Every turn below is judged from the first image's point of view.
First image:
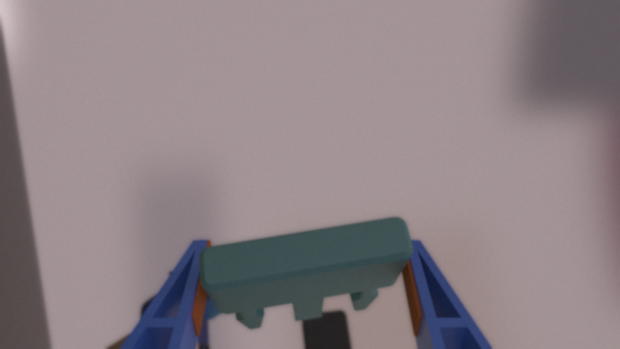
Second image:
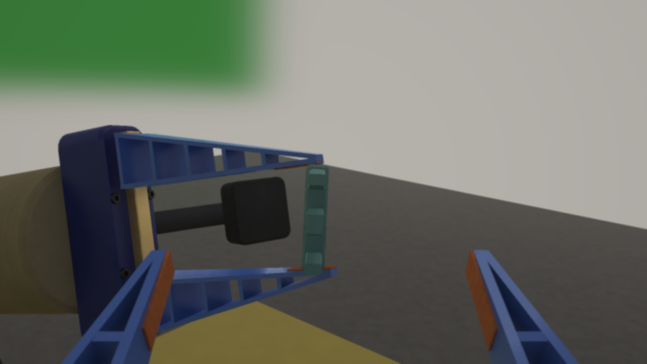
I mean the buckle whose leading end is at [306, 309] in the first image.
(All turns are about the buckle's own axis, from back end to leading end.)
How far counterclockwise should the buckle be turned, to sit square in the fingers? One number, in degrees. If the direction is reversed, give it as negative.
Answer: -10
